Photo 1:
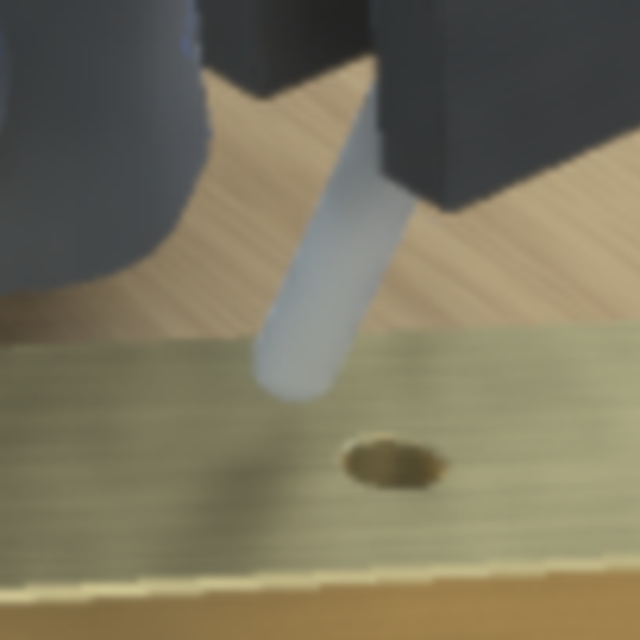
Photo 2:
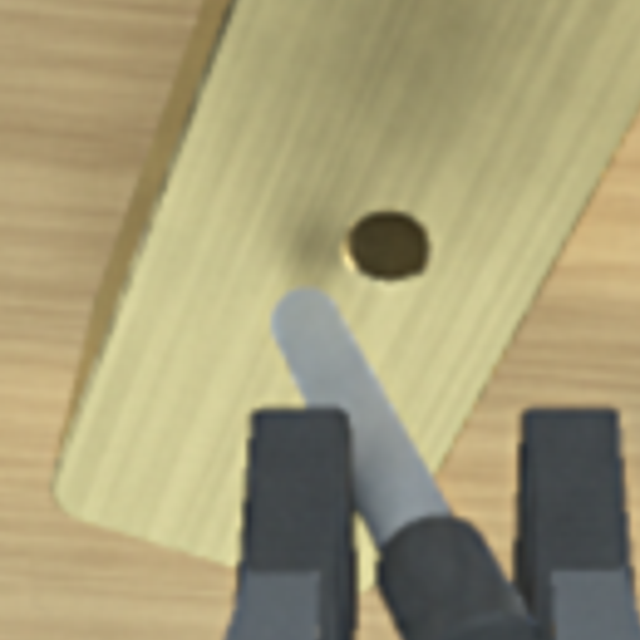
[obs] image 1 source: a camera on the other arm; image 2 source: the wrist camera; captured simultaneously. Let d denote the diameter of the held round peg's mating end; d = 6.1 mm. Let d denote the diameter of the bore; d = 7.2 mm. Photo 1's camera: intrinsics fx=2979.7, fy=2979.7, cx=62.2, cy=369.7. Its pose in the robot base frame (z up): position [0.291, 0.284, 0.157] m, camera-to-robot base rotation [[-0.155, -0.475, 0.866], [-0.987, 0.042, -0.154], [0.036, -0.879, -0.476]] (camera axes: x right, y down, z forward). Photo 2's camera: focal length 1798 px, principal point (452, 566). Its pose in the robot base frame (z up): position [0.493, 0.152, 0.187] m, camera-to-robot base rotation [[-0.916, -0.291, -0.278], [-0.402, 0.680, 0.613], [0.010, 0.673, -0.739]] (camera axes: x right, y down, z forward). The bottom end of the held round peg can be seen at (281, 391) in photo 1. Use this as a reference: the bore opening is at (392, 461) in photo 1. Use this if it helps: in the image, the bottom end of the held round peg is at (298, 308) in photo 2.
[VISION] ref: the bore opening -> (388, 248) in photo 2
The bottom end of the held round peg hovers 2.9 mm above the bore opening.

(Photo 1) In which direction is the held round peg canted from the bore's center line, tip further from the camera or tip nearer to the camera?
Further

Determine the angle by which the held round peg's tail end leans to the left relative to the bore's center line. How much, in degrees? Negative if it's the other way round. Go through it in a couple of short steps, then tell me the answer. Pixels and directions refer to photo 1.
Tip at (281, 391)
10 mm back along its center line: (331, 281)
If it were straight, that would be at (292, 263)
The difference has a component of 41.1 px to the right
At about 14.69 px/mm, that's 41.1 / 14.69 = 2.8 mm
Its tail end leans asin(2.8 / 10) = 16° that way, so its tip points to the left
=> -16

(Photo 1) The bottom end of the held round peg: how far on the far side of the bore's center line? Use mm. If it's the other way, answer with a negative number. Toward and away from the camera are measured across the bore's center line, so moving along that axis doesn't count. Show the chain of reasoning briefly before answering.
Photo 1: tip at (281, 391), bore at (392, 461)
Photo 2: tip at (298, 308), bore at (388, 248)
Let g be the gap along the axis, d the offset away from photo 1's camera, and s the offset to the right in photo 1
s ≈ -8.1 mm
In photo 1 it looks 4.1 mm out along the axis: 0.87 g + 0.5 d + 0.01 s = 4.1
In photo 2 it looks 5.3 mm out along the axis: 0.53 g - 0.51 d - 0.68 s = 5.3
Solving: g = 2.9 mm, d = 3.4 mm
=> 3.4
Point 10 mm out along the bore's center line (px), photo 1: (405, 334)
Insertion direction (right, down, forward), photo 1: [-0.04, 0.88, 0.48]
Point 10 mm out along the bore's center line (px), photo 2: (386, 315)
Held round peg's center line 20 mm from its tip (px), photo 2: (356, 419)
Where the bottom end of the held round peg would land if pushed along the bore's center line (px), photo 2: (300, 289)
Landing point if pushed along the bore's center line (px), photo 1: (278, 427)
